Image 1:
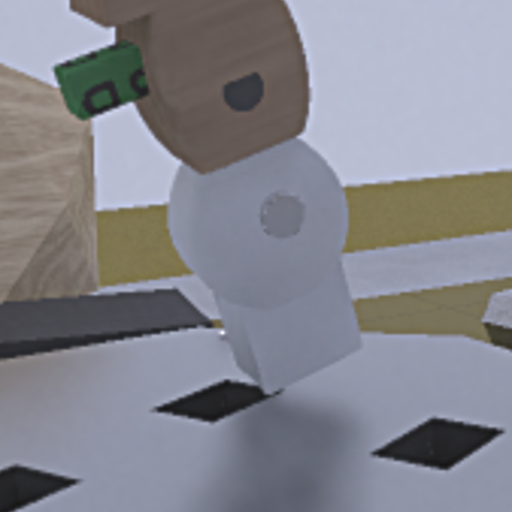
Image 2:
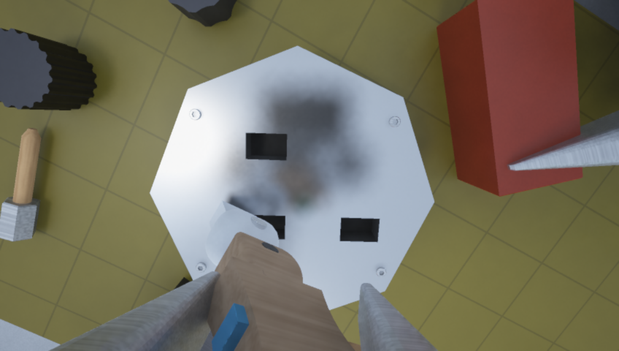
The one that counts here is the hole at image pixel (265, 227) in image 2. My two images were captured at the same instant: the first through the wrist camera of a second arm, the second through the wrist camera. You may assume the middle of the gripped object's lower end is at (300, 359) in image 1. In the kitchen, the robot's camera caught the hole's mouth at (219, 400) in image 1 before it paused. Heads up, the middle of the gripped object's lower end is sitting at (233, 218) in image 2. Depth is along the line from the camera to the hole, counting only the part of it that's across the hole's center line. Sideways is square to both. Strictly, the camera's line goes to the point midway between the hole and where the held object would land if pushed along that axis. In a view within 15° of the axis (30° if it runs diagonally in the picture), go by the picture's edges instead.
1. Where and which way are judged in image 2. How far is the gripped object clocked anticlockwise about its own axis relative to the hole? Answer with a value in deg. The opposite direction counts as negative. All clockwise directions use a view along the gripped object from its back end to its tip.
-30
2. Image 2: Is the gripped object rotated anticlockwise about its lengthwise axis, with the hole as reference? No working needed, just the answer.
No
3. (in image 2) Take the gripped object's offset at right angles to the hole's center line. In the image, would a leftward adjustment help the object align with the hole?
No
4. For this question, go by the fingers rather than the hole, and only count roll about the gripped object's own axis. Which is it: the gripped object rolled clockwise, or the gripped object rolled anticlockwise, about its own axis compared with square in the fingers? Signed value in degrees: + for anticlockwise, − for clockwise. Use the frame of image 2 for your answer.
-31
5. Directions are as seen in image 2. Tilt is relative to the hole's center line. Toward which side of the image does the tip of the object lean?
Left
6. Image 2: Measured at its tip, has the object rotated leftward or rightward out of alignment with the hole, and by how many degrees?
Leftward, 20°
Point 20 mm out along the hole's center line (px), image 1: (214, 246)
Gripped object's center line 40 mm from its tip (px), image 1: (217, 80)
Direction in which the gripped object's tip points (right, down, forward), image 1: [0.20, 0.83, 0.51]
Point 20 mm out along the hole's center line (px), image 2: (257, 249)
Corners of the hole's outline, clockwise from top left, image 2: (246, 214), (285, 215), (284, 239), (246, 238)
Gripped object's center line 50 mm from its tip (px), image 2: (264, 294)
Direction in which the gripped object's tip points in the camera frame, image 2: [-0.37, -0.22, 0.90]
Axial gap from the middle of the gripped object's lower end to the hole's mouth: 3.1 mm
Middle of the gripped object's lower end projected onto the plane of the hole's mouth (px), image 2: (235, 215)
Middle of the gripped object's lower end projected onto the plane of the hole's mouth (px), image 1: (301, 381)
